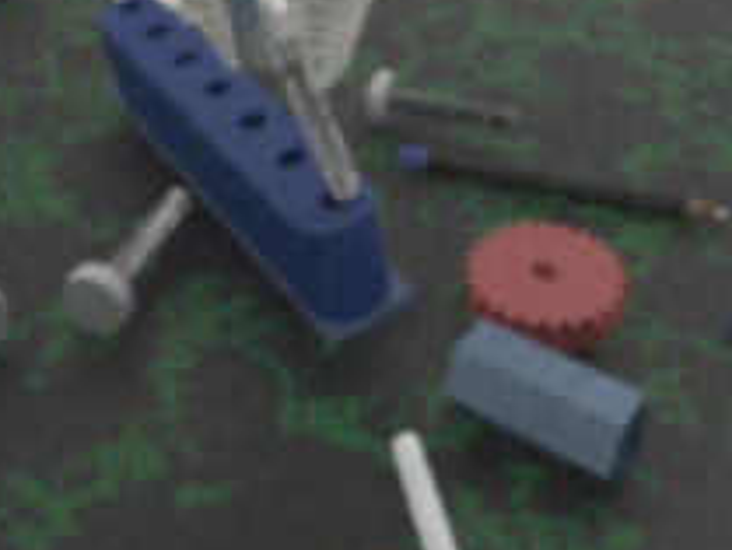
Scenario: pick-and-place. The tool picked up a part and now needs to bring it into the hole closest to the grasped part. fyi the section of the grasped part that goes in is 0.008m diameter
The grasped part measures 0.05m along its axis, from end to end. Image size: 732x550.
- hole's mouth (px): (335, 198)
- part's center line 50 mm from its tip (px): (276, 29)
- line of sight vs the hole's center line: 50 degrees
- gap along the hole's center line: 4 mm
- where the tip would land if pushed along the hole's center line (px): (350, 202)
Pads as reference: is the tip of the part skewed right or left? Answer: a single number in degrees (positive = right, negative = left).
+13
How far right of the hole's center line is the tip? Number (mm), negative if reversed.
+4
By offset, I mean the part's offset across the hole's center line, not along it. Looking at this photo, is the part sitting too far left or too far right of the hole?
It's sitting too far right.
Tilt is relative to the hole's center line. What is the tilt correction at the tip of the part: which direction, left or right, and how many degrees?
Left, 10°
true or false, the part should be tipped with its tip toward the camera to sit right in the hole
false
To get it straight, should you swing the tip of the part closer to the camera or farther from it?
farther
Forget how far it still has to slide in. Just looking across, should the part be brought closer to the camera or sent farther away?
farther away
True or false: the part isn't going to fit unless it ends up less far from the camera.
False
